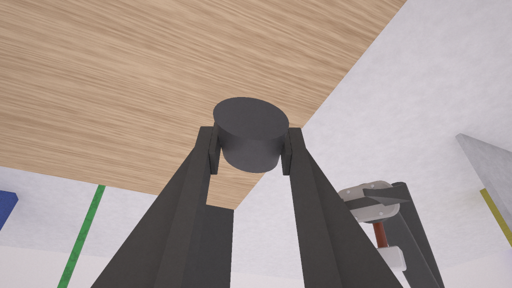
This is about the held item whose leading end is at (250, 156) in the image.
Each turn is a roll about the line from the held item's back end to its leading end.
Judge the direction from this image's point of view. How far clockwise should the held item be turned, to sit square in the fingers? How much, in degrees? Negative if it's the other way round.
-13
